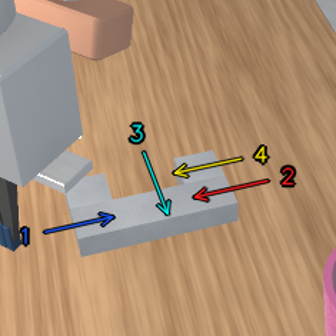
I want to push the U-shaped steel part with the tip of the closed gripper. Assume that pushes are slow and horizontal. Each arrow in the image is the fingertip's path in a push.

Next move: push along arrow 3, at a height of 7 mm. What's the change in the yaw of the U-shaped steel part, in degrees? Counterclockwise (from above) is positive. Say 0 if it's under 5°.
-19

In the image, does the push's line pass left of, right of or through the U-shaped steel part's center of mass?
Right of it

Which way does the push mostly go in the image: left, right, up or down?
down

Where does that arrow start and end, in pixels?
From [143, 152] to [167, 213]
